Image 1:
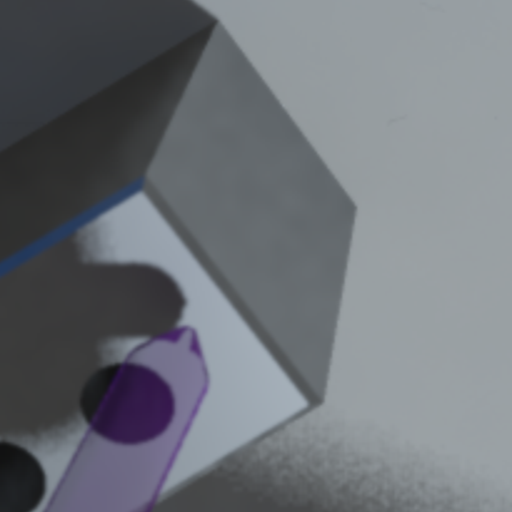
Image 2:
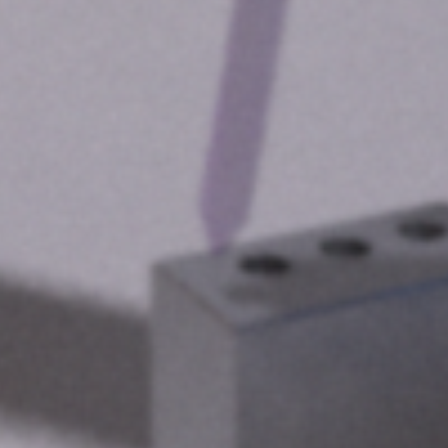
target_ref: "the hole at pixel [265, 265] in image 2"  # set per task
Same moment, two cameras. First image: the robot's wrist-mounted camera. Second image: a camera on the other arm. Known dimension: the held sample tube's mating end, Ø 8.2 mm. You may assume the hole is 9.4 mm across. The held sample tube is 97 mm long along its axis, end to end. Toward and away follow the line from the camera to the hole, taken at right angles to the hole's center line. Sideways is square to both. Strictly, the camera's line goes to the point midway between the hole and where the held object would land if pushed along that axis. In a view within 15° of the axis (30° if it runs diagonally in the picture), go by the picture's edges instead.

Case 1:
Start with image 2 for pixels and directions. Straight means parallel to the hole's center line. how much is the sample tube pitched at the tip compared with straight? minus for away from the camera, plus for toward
+11°
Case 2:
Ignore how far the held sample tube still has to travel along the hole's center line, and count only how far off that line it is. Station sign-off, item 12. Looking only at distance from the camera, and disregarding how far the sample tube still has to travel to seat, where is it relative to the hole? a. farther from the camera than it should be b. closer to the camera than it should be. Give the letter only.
b
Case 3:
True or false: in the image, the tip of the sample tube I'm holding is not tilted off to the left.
False
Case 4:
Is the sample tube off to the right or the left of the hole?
It's off to the left.
